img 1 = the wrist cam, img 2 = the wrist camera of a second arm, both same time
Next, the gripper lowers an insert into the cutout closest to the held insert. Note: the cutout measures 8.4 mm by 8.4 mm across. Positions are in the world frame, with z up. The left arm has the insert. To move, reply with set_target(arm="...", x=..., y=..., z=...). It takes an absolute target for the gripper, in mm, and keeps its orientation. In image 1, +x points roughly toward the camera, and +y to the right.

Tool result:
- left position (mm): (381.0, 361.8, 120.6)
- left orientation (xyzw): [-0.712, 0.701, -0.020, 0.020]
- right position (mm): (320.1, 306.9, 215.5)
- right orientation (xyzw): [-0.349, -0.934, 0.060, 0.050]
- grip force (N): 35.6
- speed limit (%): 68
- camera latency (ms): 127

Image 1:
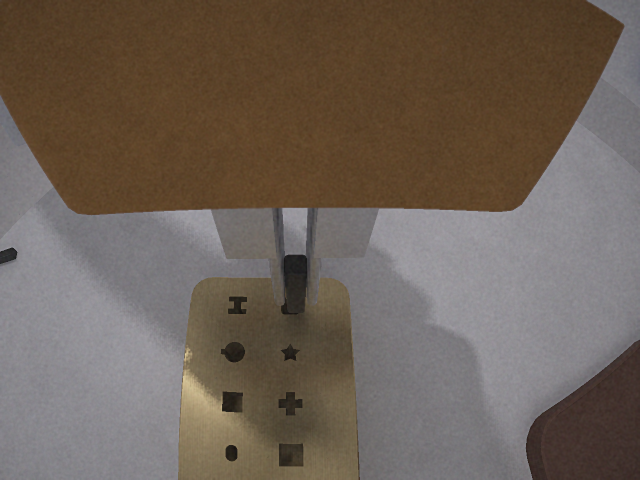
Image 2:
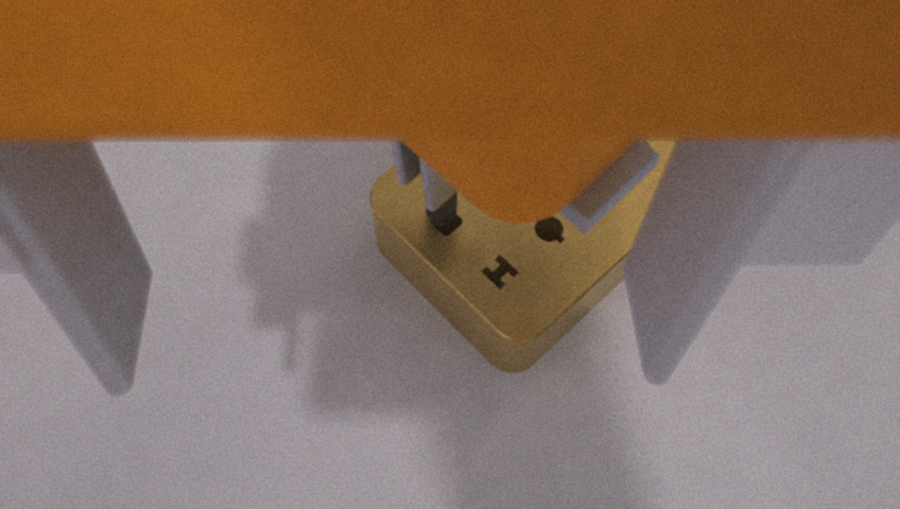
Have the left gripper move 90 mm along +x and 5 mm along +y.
set_target(arm="left", x=471.0, y=366.8, z=120.6)
